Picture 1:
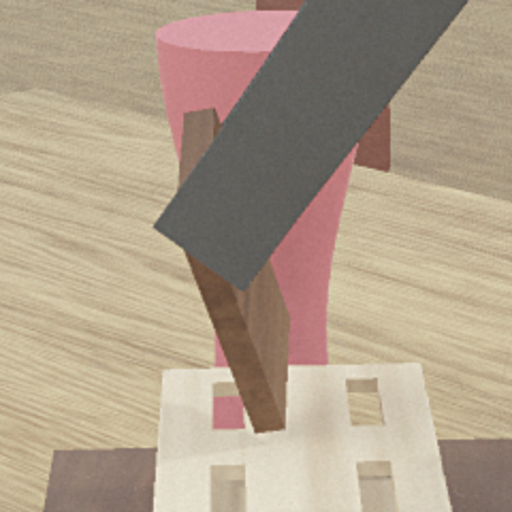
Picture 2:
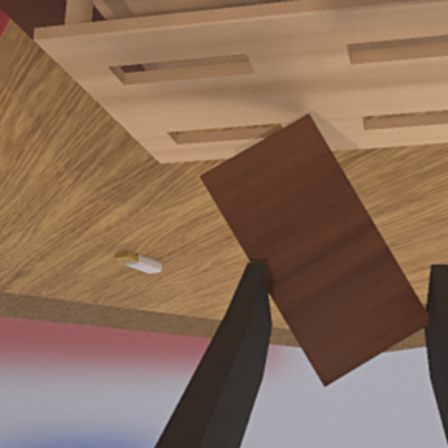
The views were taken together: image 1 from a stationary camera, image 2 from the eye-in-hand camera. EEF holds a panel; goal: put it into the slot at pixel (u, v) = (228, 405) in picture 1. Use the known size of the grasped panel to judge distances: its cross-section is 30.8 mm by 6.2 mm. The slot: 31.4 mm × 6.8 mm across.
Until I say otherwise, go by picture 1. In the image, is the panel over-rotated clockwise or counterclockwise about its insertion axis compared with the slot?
clockwise
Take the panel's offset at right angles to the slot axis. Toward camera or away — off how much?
11.2 mm toward the camera.
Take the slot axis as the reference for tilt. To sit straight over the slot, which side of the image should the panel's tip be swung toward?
Left
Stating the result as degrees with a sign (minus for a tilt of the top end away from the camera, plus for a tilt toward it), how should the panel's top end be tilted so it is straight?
-29.2°
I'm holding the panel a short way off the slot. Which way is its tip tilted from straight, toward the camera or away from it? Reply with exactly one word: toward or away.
away
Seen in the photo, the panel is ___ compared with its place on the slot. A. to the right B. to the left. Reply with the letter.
A
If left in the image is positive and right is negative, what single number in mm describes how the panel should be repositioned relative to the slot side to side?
+9.4 mm
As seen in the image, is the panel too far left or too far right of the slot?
Too far right
